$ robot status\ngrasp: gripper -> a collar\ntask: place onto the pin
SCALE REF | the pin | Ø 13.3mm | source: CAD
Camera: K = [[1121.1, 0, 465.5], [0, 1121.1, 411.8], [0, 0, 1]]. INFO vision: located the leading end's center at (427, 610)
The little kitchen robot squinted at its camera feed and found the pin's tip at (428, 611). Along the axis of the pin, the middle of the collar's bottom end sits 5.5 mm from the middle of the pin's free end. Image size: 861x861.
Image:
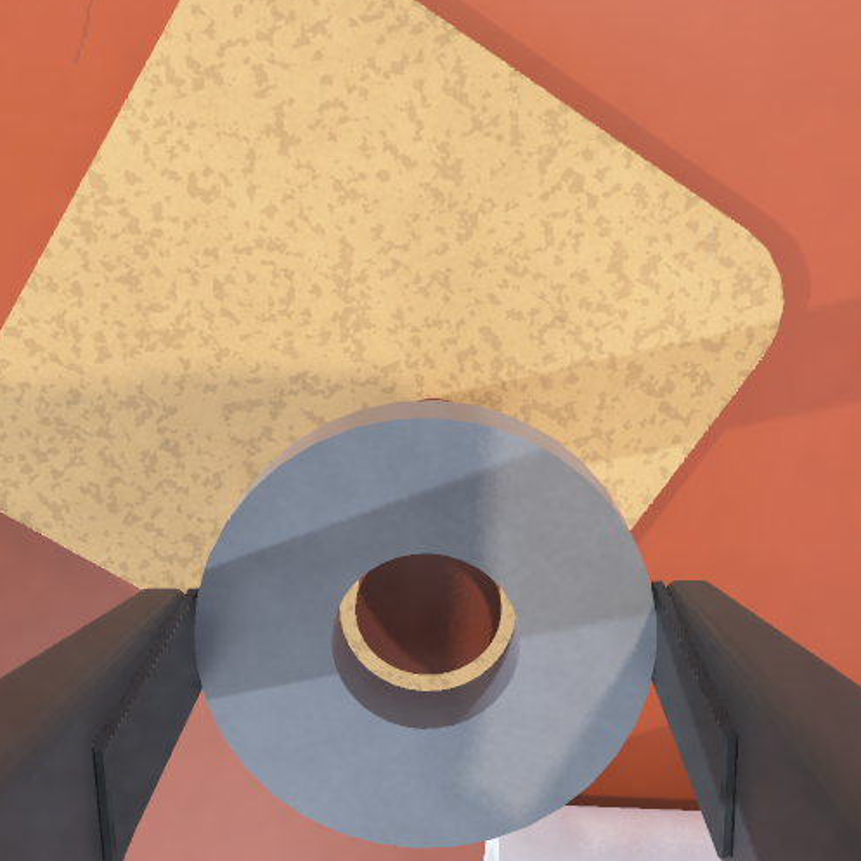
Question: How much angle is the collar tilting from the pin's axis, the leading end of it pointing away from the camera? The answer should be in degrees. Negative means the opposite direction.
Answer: 5
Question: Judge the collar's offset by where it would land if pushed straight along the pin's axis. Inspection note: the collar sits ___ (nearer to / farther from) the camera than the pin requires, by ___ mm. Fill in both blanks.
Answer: Nearer to, 3.1 mm
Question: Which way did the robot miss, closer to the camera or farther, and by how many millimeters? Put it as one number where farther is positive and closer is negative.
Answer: -3.1 mm
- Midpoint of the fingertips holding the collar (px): (427, 630)
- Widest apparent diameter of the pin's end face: 146 px
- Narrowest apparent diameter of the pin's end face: 130 px
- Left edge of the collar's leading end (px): (211, 603)
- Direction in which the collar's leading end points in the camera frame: [-0.01, -0.22, 0.97]
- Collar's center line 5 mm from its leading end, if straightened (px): (426, 639)
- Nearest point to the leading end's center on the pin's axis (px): (427, 641)
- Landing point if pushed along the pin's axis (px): (428, 580)
